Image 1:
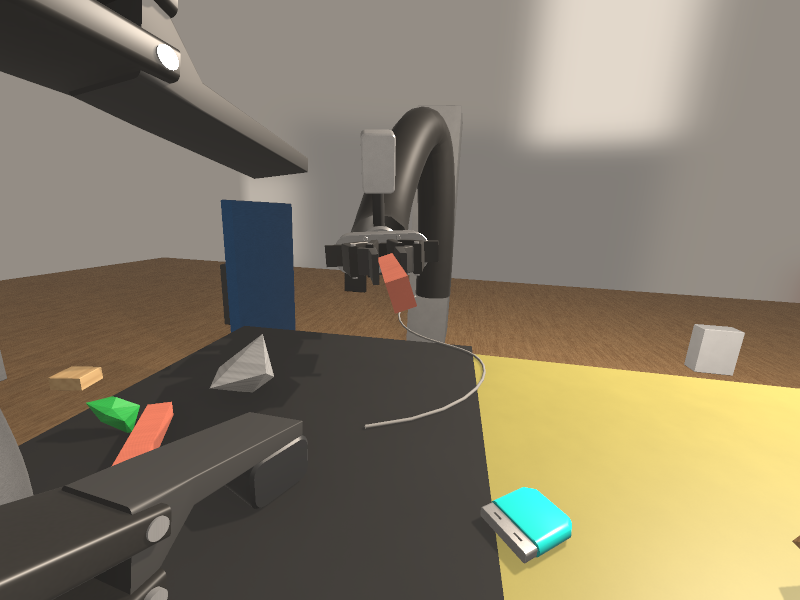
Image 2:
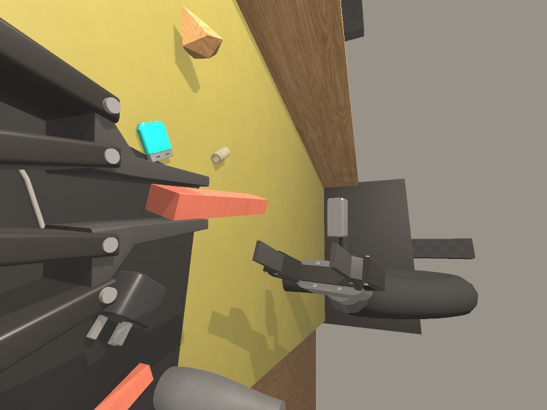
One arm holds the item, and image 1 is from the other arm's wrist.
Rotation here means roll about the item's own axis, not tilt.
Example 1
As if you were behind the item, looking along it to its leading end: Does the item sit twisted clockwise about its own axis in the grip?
Yes
